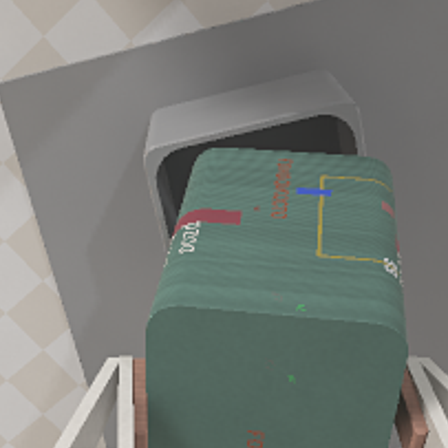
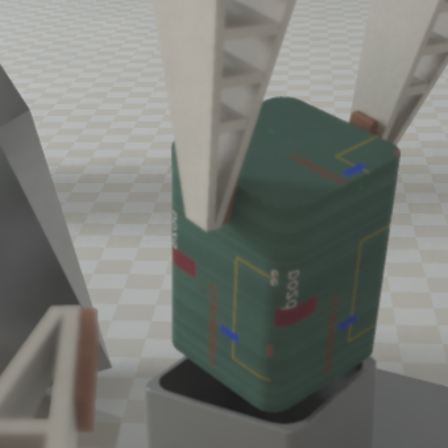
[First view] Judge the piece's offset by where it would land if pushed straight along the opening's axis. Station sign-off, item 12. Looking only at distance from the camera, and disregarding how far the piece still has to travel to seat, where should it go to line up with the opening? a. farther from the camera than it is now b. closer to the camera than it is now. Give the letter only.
b

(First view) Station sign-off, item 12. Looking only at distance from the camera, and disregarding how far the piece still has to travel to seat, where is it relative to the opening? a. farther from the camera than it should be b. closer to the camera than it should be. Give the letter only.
a

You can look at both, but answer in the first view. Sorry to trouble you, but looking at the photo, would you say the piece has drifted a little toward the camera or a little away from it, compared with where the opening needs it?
away

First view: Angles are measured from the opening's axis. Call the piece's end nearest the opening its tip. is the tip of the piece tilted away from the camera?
no

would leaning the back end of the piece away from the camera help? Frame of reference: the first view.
no

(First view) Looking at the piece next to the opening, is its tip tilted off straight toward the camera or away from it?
Its tip is tilted off toward the camera.

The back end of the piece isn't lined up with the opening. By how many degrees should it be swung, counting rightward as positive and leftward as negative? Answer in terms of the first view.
+10°

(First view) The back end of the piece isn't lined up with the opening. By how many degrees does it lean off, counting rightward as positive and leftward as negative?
-10°

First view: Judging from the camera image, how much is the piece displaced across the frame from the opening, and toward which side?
2.4 mm toward the right

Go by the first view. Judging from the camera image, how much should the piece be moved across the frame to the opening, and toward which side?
2.4 mm toward the left

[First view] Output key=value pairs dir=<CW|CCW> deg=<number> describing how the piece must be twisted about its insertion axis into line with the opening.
dir=CCW deg=15

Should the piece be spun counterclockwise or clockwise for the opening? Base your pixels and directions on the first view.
Counterclockwise

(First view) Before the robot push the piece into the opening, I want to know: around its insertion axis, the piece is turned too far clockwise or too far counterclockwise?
Too far clockwise
